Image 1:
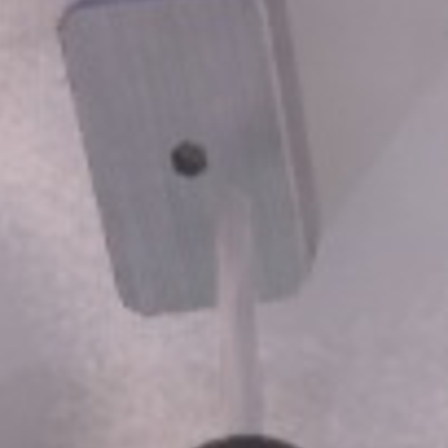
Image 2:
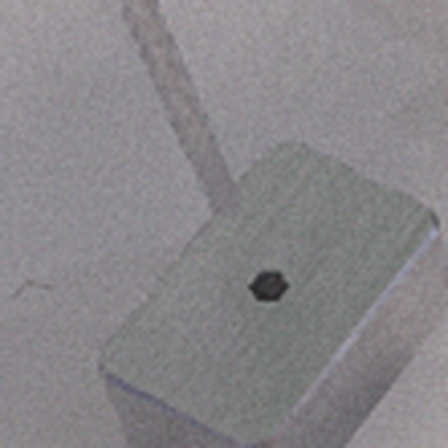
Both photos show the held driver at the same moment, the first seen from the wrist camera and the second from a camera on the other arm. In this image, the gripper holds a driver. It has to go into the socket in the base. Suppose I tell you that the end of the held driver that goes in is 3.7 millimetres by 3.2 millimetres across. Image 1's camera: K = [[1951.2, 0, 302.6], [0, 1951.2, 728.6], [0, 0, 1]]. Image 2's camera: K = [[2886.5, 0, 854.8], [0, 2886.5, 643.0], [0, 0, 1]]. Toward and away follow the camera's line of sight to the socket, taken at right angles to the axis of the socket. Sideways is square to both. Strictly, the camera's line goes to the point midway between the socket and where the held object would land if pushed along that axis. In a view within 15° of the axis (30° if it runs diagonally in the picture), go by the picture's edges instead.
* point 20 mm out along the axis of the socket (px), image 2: [238, 175]
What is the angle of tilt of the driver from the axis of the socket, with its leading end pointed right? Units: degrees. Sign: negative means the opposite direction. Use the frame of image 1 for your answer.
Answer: -7
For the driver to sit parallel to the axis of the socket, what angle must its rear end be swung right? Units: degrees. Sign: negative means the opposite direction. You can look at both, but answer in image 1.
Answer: -7
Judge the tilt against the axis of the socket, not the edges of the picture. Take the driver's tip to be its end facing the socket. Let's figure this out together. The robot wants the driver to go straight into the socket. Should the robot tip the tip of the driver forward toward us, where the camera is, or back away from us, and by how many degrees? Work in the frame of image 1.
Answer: Forward toward us, 4 degrees.
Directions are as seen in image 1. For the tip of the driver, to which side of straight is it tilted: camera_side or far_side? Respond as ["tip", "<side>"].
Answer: ["tip", "far_side"]
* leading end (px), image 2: [226, 204]
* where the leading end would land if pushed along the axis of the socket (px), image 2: [239, 249]
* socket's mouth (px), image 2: [269, 286]
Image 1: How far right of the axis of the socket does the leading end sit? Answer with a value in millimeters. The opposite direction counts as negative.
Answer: 6.0
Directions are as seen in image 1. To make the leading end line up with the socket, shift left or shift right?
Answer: left
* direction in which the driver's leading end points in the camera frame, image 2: [0.10, 0.52, 0.85]
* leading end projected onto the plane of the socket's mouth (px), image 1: [241, 174]
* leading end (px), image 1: [232, 201]
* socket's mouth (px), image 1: [189, 159]
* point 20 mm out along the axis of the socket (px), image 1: [160, 227]
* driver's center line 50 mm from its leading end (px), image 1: [241, 401]
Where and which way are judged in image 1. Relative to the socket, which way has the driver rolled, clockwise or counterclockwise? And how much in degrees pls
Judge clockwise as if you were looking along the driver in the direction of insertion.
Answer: Can't tell exactly from this view: probably between 25° clockwise and 6° counterclockwise. A closer look or another angle would help.
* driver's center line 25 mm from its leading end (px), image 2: [154, 40]
